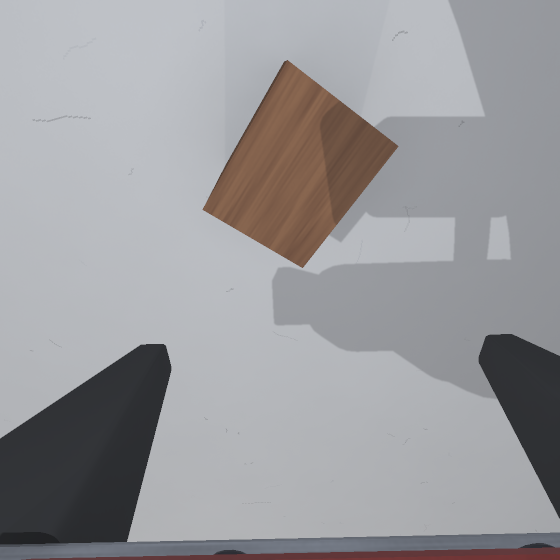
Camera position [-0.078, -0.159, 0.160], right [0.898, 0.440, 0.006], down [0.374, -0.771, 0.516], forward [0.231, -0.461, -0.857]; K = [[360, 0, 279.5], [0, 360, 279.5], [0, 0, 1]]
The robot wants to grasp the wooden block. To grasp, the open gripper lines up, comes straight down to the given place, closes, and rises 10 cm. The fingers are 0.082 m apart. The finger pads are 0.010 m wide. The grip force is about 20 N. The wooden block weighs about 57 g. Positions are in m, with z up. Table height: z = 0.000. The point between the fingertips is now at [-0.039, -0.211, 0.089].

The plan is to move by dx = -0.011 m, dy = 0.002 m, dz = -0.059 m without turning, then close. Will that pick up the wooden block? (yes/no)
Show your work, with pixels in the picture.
Open fingertips: [181, 238] and [390, 231]
Their height above the table: 0.031 m
Way in: clear.
The fingers overlap it by 0.025 m from their tips.
They meet a corner or a slope.
That's too steep for friction to hold.
Answer: no

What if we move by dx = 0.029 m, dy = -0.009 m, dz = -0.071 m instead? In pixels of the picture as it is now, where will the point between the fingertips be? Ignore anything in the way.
[351, 279]
